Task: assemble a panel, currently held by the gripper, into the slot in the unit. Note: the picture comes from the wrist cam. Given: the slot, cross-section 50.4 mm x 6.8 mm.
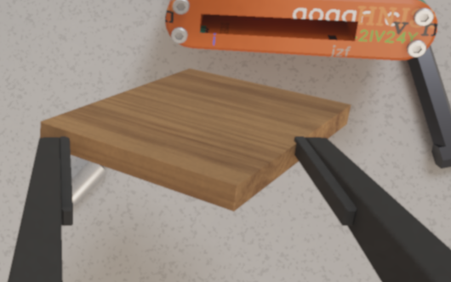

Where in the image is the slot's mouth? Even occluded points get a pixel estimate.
(276, 27)
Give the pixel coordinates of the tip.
(263, 94)
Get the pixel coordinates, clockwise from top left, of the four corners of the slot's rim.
(200, 13), (358, 21), (354, 41), (199, 32)
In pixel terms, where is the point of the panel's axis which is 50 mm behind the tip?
(182, 135)
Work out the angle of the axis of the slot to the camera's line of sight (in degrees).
17.1°
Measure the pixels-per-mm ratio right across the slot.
3.1
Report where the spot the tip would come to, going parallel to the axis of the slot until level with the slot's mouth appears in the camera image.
(260, 53)
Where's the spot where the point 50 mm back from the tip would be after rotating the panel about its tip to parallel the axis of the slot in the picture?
(268, 176)
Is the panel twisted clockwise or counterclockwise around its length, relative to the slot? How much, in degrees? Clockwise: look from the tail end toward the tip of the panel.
Clockwise, 1.3°
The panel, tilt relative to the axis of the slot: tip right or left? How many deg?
Right, 22.2°
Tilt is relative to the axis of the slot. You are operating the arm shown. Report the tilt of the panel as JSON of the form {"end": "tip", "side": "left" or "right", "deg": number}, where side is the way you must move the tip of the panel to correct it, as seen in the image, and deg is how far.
{"end": "tip", "side": "left", "deg": 22.2}
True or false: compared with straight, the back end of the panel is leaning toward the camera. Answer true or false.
true
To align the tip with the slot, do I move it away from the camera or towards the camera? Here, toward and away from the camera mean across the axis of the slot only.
Towards
